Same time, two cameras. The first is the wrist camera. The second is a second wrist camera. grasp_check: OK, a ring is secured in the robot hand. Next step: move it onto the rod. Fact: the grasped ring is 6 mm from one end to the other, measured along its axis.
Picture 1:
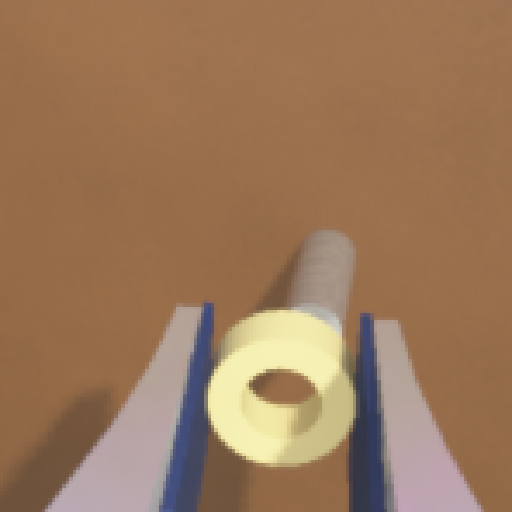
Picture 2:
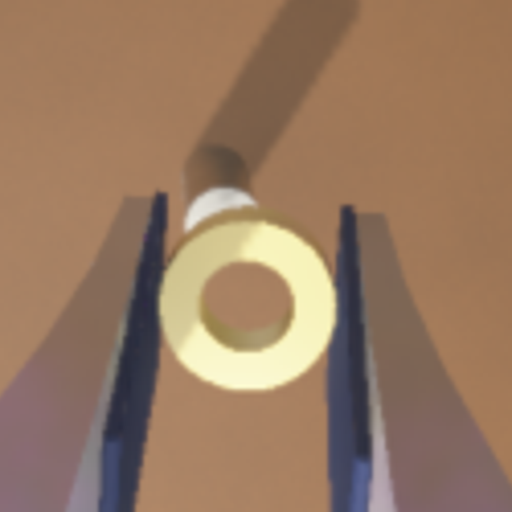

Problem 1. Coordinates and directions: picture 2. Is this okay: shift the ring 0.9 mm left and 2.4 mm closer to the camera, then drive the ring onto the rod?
Not yet. Swing the ring's rear end 5 deg right, pivoting on its leading end. Then make that move, and slide it straight on.
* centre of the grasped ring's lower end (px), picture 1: [283, 372]
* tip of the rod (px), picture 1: [310, 332]
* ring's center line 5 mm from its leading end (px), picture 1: [281, 398]
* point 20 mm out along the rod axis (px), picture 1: [288, 433]
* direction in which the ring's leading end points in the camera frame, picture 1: [0.10, -0.45, 0.89]
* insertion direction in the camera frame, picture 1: [0.18, -0.45, 0.88]
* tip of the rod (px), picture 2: [224, 224]
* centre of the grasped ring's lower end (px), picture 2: [248, 286]
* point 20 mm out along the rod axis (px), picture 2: [237, 288]
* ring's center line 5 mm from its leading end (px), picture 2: [247, 303]
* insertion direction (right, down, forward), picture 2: [0.00, -0.22, 0.98]
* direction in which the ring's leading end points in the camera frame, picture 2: [0.09, -0.21, 0.97]
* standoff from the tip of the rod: 12.3 mm
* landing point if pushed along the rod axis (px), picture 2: [239, 247]
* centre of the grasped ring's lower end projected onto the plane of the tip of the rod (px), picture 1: [297, 313]

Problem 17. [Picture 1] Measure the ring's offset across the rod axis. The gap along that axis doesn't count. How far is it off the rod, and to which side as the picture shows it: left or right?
1.8 mm to the left
